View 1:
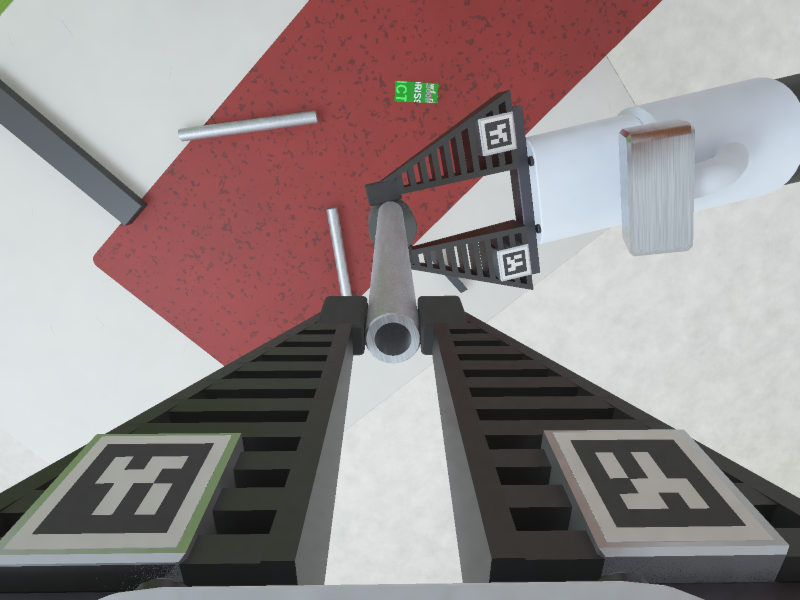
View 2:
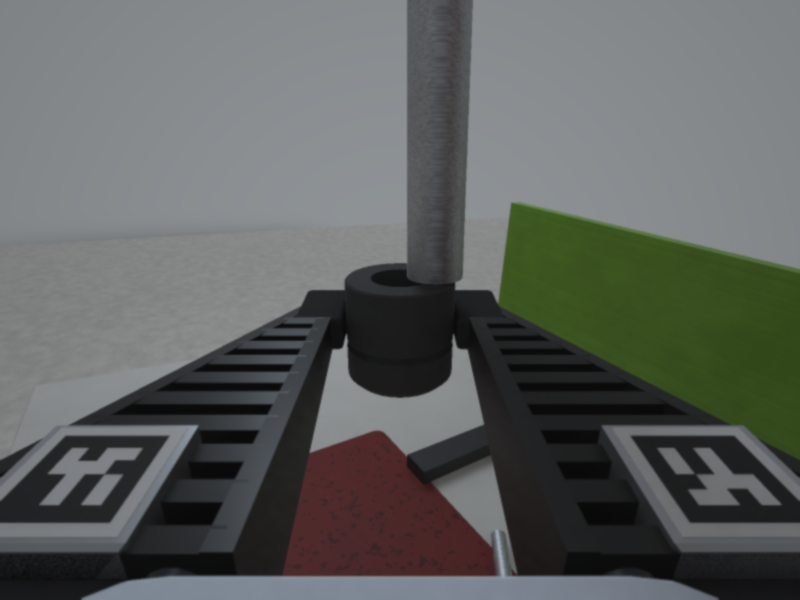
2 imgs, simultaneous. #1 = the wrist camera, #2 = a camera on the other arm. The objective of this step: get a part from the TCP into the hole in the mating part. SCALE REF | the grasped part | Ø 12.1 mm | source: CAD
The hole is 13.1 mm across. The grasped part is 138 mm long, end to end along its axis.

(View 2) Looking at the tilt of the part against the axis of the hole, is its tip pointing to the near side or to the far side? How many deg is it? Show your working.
If it were straight, the part would be seen about 73° from end-on
It's seen about 75° from end-on
Its rear end leans 75 - 73 = 2° to the far side, so its tip points to the near side
Final answer: Near side, 2°
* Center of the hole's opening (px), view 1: [392, 228]
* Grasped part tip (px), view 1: [390, 213]
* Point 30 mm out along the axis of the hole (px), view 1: [395, 243]
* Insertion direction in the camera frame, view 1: [-0.06, -0.35, 0.93]
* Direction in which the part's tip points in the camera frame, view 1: [-0.02, -0.37, 0.93]
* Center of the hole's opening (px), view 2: [400, 277]
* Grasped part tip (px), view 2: [434, 276]
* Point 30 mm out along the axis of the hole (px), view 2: [400, 132]
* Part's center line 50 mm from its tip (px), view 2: [439, 15]
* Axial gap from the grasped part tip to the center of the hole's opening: 0.4 mm
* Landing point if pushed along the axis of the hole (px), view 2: [434, 278]
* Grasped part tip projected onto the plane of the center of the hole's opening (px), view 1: [390, 213]

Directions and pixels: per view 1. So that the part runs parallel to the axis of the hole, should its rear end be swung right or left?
Right

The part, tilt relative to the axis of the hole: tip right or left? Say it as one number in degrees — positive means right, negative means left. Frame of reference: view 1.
2

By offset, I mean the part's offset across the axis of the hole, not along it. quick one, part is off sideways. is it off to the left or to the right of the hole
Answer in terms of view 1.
to the left

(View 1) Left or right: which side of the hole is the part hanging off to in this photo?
left

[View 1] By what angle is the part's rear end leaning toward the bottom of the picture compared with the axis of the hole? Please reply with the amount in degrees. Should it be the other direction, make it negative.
1
